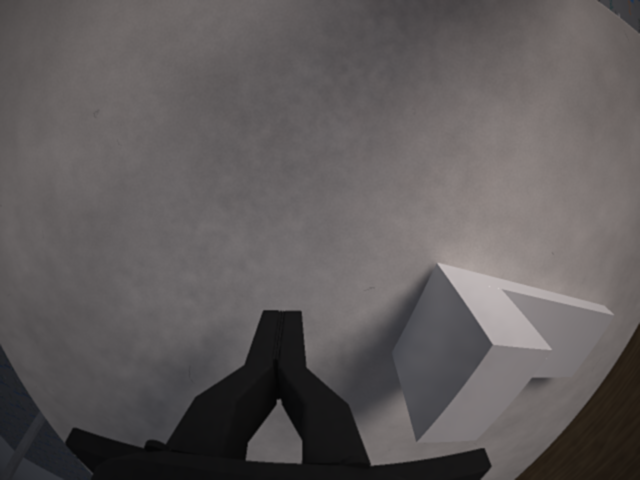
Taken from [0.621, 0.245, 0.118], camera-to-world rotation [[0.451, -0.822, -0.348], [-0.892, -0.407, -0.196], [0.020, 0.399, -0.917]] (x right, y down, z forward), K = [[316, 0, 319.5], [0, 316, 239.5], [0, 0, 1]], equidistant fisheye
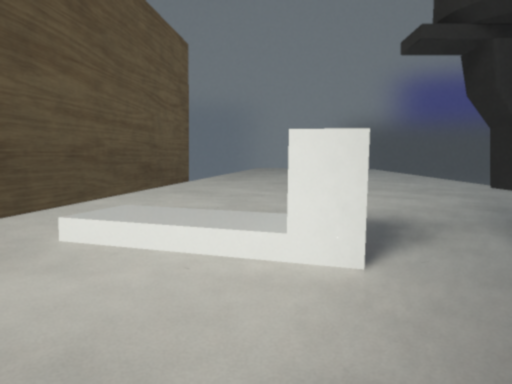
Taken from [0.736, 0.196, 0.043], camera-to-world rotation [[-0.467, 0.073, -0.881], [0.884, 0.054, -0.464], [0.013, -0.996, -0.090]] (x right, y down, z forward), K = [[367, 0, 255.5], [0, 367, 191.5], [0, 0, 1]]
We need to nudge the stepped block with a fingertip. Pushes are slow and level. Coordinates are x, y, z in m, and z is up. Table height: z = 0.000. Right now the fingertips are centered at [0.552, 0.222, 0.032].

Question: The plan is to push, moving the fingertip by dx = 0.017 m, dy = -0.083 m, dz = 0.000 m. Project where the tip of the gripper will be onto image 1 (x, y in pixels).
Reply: [478, 361]

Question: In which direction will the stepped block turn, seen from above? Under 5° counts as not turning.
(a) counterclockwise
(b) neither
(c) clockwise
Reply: b
